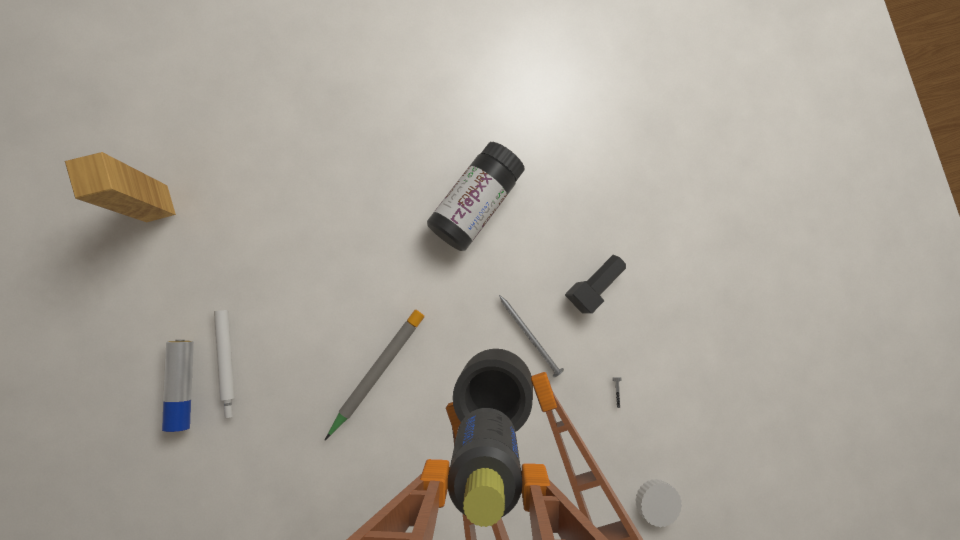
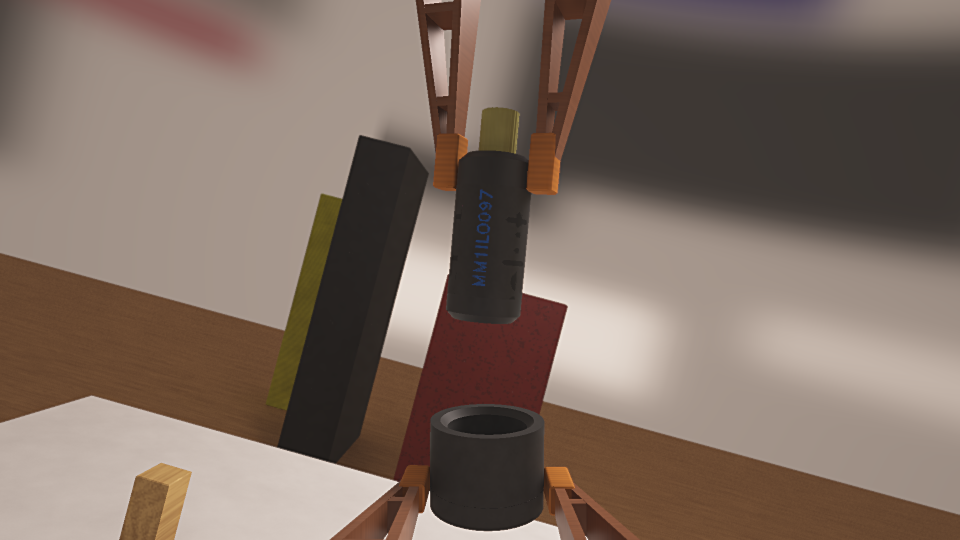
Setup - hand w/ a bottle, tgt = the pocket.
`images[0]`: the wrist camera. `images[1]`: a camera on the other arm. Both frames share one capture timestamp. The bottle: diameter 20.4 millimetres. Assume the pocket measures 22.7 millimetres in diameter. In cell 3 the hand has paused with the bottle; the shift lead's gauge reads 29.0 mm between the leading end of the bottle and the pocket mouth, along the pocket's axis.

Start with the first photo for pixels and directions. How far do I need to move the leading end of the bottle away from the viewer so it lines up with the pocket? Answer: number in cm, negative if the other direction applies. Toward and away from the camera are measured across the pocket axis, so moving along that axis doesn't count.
-0.47

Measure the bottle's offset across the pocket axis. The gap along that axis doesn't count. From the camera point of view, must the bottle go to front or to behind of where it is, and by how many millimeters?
To front, 4.7 mm

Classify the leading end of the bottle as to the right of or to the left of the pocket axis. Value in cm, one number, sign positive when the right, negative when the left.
0.14

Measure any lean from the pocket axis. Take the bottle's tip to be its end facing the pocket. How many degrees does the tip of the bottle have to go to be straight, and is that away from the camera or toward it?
3°, toward the camera

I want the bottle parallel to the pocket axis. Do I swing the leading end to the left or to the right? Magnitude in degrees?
Right, 4 degrees

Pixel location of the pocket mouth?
(492, 399)

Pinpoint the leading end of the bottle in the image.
(486, 435)

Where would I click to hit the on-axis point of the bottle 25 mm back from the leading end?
(485, 460)

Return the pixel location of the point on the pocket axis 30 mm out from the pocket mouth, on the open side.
(485, 422)

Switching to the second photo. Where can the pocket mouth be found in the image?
(487, 419)

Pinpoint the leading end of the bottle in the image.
(482, 319)

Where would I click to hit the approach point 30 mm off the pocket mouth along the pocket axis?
(487, 314)

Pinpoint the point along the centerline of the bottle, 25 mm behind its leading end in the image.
(490, 228)

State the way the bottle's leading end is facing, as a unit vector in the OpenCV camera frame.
[-0.09, 1.00, 0.02]

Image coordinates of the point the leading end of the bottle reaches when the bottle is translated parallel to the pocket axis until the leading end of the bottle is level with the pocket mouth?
(481, 424)

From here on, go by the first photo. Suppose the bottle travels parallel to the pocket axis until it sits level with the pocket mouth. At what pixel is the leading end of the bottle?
(492, 411)
